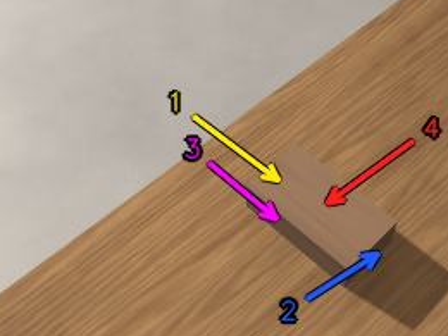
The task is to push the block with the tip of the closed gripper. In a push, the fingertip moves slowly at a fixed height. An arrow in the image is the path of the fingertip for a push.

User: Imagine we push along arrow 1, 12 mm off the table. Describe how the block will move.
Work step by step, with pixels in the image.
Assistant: The push goes from [194, 117] to [277, 179].
In the image, it goes mostly right.
The center of mass is at [319, 213]. Projected to the push's height, it's at [319, 208].
The push's line passes through the center of mass.
Pushing right, through the center of mass, slides it with almost no turn.
Answer: It slides along with almost no turn.
